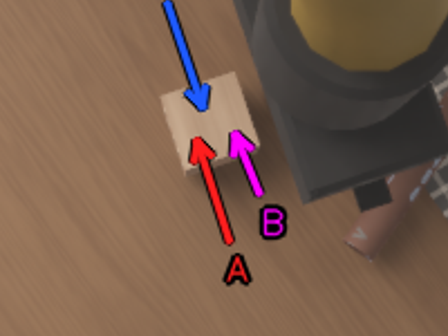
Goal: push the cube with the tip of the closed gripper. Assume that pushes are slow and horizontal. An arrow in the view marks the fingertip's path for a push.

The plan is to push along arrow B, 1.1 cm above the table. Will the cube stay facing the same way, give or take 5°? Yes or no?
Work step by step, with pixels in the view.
The push goes from (259, 193) to (235, 134).
In the view, it goes mostly up.
The center of mass is at (209, 125).
The push's line passes right of the center of mass.
Pushing up, right of the center of mass, turns it counterclockwise.
Answer: No
